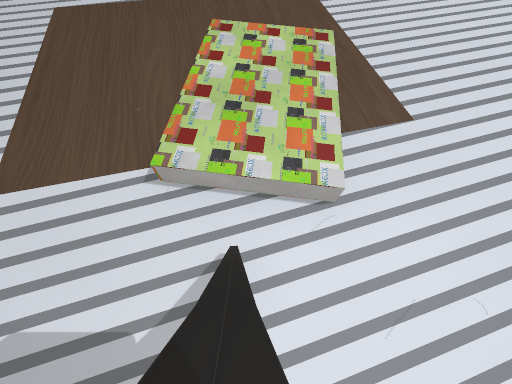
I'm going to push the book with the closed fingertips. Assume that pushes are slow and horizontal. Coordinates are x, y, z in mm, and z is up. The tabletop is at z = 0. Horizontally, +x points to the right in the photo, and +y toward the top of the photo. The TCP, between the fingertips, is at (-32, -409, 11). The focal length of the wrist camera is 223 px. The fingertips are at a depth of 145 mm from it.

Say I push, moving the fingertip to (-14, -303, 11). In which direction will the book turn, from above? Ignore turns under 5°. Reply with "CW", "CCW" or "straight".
straight
